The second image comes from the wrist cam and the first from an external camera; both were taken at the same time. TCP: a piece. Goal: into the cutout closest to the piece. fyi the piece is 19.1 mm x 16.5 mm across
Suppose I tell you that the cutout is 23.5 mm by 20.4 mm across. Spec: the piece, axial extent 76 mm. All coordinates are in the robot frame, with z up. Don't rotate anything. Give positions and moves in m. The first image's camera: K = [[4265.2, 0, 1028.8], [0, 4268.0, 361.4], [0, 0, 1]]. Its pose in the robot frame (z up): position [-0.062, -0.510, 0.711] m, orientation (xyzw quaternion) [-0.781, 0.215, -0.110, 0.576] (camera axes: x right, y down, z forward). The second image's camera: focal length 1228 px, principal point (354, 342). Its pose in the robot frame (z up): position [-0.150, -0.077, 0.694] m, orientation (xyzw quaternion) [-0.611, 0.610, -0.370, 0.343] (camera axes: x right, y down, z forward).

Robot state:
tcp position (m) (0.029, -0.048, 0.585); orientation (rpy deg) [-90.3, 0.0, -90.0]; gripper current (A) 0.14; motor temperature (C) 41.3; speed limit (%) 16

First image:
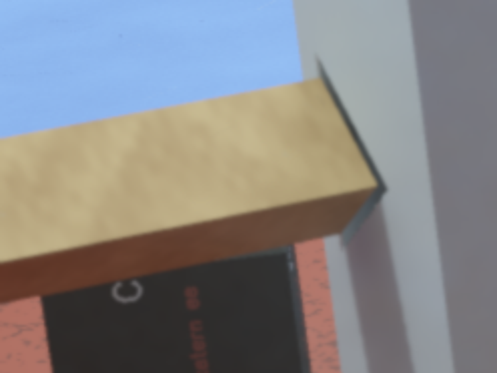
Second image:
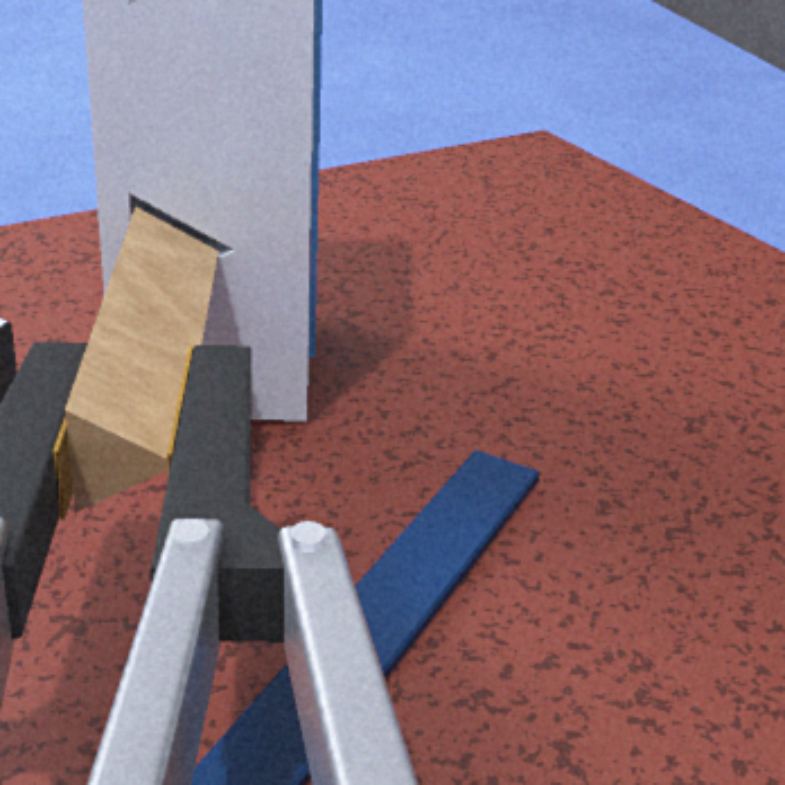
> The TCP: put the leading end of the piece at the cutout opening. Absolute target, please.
(0.029, -0.048, 0.585)
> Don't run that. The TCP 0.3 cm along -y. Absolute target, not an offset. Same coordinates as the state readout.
(0.029, -0.051, 0.585)
